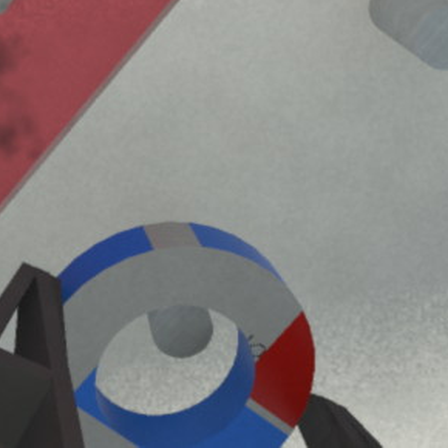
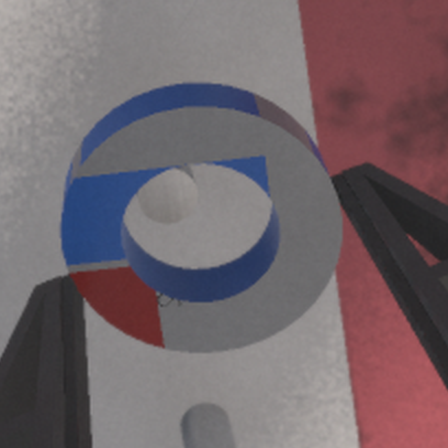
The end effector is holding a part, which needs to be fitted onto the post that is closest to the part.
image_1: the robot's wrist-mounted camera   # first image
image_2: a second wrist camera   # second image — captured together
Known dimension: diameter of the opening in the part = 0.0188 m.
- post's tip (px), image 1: (182, 330)
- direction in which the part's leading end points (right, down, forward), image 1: [-0.11, -0.25, 0.96]
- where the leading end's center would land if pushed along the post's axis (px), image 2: (190, 183)

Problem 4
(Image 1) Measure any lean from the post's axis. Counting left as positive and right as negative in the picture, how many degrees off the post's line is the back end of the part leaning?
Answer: -5°

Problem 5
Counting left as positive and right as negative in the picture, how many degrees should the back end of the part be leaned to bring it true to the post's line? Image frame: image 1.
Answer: 5°
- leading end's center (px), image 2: (196, 203)

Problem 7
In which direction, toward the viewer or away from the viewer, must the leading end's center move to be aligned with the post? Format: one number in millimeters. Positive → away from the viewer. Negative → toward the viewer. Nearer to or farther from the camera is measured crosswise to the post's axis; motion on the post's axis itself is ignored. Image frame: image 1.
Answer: 2
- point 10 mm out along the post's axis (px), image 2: (177, 235)
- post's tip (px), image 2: (168, 196)
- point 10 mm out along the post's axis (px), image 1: (195, 376)
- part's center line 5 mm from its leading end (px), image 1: (172, 370)
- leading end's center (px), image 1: (162, 347)
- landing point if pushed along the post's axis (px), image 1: (157, 323)

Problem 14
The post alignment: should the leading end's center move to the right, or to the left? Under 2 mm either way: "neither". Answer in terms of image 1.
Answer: right

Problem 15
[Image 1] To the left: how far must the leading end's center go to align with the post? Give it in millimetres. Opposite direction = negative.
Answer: -3
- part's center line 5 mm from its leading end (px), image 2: (199, 226)
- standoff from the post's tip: 5 mm

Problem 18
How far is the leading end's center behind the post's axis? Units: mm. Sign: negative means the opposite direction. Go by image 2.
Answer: -1

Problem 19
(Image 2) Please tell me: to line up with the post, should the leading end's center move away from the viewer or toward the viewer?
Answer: away
